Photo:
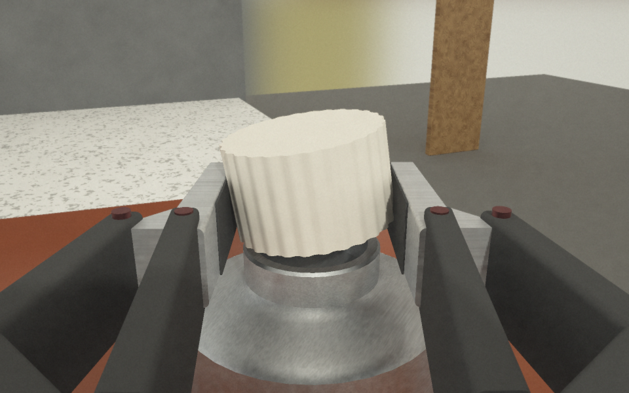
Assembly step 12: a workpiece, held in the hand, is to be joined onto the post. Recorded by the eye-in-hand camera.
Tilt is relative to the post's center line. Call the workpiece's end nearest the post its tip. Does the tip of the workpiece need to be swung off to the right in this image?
No.
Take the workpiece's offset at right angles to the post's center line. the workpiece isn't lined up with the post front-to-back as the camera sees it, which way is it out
back, away from the camera
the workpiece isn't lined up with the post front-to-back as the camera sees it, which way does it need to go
forward, toward the camera
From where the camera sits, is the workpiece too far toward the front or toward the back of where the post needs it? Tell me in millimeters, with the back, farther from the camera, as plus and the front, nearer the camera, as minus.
+2.5 mm
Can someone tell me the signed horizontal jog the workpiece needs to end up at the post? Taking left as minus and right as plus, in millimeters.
-1.5 mm
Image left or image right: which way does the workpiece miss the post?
Image right
